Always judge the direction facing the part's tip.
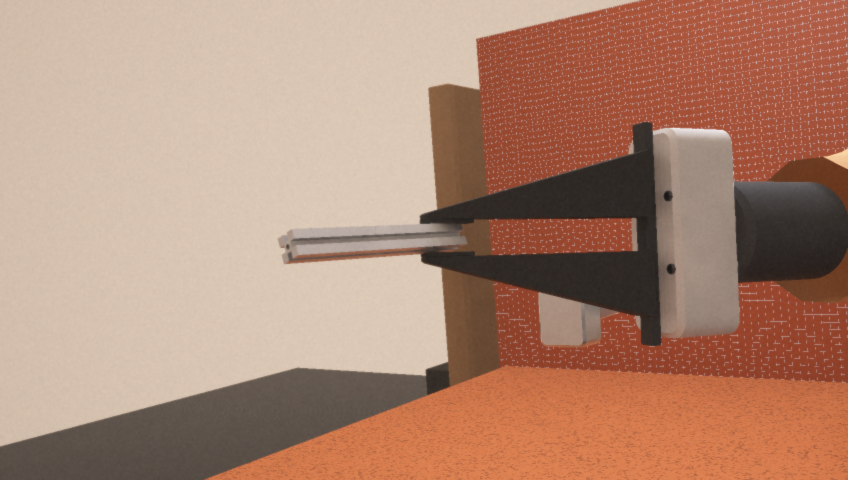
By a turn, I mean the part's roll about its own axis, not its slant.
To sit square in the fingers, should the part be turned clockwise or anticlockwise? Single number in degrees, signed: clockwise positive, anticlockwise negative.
+18.1
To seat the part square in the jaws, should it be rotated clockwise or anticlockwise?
clockwise
